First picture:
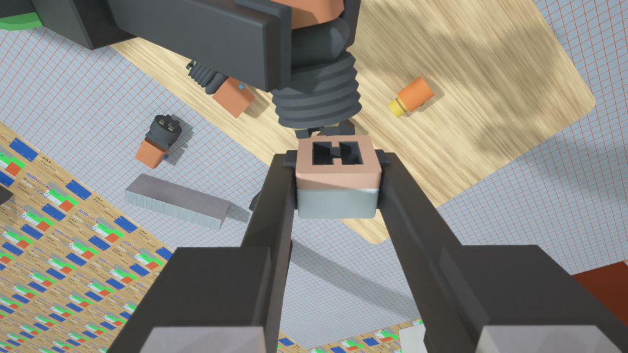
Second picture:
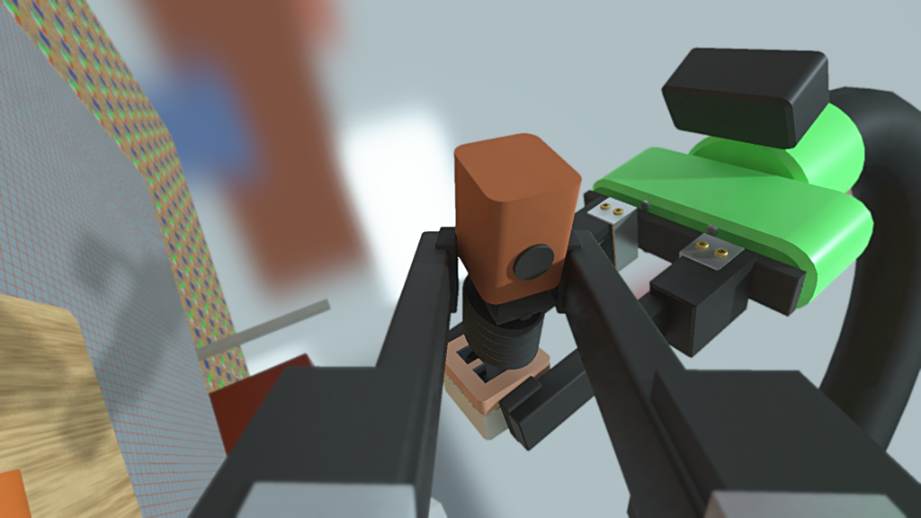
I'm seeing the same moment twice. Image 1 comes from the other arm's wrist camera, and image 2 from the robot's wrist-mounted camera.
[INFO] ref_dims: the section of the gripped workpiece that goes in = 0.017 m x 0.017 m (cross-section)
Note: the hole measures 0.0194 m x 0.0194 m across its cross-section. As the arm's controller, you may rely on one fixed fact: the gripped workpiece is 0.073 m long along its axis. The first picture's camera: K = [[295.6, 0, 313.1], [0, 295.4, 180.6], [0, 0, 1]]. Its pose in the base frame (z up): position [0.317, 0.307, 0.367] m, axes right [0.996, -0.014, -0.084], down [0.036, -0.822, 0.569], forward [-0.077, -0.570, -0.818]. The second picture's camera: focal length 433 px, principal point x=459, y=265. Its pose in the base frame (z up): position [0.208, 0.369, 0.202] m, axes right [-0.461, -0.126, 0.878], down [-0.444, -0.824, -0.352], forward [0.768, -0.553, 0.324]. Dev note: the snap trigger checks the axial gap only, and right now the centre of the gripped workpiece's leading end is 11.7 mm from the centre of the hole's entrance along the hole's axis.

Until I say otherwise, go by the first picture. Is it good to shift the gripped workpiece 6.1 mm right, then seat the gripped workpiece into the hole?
No. Tilt the gripped workpiece's tail end 12° right, pivoting on its leading end. Roll it 12° counterclockwise, as seen from its tail end. Then make that move, and slide it straight in.
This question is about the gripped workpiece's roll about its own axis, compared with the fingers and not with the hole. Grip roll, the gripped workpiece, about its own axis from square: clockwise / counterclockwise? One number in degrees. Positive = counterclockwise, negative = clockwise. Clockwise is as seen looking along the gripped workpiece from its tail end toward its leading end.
23
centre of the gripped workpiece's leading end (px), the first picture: x=322, y=127
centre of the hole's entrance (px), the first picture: x=336, y=152
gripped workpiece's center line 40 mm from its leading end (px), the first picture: x=297, y=17
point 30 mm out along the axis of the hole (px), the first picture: x=338, y=81
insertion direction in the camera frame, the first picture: [0.01, 0.83, 0.56]
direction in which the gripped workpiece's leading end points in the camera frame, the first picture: [0.22, 0.80, 0.57]
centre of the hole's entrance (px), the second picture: x=491, y=354
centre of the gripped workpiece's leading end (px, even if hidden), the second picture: x=498, y=340
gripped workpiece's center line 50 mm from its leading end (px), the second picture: x=508, y=234
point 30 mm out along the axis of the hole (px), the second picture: x=483, y=294
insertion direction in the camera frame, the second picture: [0.13, 0.82, 0.56]
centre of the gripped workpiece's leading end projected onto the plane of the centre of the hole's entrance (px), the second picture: x=501, y=363
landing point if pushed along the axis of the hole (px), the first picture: x=322, y=152
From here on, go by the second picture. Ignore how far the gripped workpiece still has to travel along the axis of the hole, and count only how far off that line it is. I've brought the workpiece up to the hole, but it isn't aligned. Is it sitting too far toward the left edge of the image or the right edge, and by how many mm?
The right edge, 3.4 mm
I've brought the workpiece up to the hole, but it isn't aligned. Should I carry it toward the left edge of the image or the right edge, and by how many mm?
The left edge, 3.4 mm
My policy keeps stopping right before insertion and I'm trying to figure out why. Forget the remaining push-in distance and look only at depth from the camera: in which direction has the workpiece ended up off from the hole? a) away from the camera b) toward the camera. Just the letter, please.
b
